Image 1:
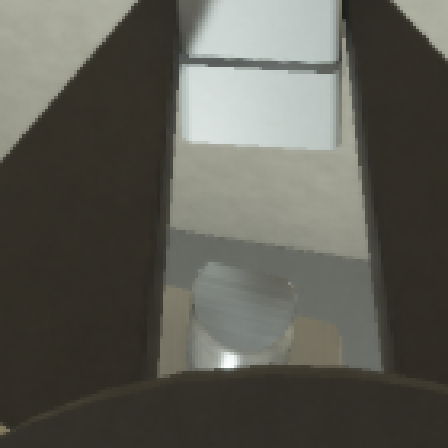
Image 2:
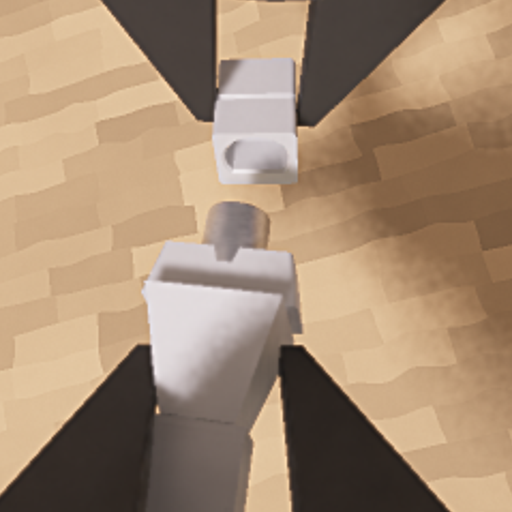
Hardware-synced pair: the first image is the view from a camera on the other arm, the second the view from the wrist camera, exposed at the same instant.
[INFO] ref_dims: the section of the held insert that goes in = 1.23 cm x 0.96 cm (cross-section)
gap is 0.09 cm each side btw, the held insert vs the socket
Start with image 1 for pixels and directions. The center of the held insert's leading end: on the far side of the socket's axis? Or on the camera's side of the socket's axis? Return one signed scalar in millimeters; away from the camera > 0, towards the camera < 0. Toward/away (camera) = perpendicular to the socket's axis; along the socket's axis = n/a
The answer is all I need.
-9.0

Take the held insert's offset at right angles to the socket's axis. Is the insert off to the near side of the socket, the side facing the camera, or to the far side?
near

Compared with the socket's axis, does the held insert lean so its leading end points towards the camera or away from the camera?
towards

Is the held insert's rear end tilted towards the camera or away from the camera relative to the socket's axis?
away

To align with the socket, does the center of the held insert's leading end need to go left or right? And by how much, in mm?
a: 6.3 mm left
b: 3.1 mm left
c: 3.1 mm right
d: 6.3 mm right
c

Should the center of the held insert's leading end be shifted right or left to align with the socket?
right

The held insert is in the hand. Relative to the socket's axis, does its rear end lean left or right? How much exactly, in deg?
6° left

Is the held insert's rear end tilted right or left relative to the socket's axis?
left
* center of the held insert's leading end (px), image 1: [244, 298]
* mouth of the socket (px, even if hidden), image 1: [267, 88]
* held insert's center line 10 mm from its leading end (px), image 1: [236, 356]
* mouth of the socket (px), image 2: [256, 159]
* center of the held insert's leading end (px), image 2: [239, 216]
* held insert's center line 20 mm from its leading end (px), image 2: [221, 320]
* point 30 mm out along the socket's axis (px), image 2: [251, 285]
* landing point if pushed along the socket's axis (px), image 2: [243, 132]
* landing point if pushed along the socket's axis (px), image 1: [241, 147]

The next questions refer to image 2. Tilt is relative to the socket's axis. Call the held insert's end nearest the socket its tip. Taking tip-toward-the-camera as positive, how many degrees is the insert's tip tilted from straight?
7 degrees

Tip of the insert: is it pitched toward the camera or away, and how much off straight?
Toward, 7°
